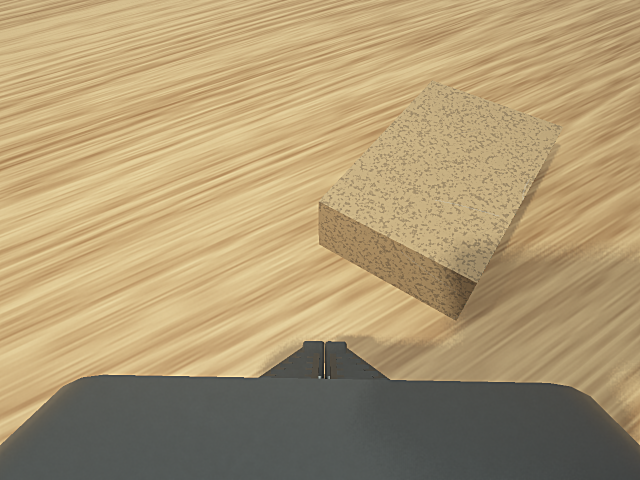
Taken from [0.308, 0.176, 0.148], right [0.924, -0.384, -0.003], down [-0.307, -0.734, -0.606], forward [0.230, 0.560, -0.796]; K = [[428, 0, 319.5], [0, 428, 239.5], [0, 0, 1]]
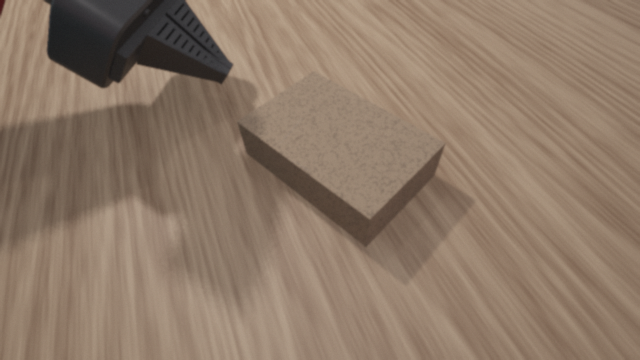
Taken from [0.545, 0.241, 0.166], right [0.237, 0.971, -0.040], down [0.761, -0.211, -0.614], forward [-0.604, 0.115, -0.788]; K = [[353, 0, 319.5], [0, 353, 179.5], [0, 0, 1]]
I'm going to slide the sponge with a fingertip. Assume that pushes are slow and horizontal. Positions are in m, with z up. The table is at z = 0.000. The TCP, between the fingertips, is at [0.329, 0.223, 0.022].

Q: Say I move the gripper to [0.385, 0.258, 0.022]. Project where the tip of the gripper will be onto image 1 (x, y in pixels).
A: [423, 222]

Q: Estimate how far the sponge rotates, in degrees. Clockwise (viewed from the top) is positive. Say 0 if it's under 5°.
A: 0

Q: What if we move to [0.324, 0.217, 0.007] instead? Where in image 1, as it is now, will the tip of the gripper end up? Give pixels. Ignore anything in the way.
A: [319, 397]

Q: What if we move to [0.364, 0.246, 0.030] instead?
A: [392, 250]
